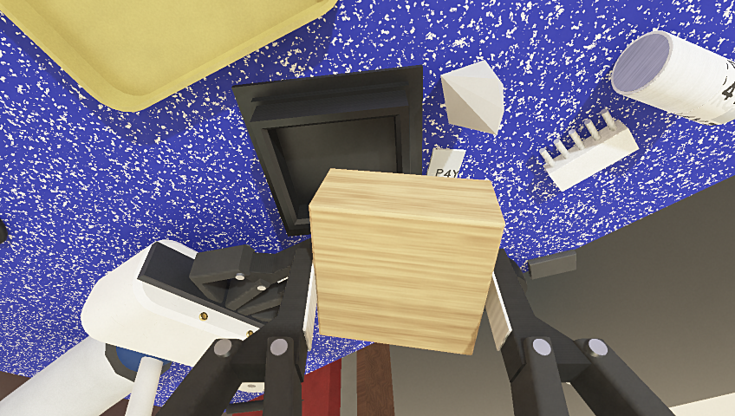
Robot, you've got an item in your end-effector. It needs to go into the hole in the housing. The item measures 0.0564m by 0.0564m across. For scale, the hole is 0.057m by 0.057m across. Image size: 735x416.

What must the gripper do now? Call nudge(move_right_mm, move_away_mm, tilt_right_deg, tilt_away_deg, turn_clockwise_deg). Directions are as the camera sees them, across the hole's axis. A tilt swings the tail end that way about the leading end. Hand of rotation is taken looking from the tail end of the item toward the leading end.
nudge(-26.3, 2.2, 10, 13, -6)
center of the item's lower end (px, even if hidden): (403, 237)
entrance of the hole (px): (340, 176)
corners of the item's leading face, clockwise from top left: (333, 169), (487, 181), (463, 296), (338, 282)
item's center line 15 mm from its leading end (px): (400, 261)
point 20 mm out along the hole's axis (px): (339, 204)
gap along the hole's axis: 43.7 mm
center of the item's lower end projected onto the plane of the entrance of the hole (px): (394, 170)
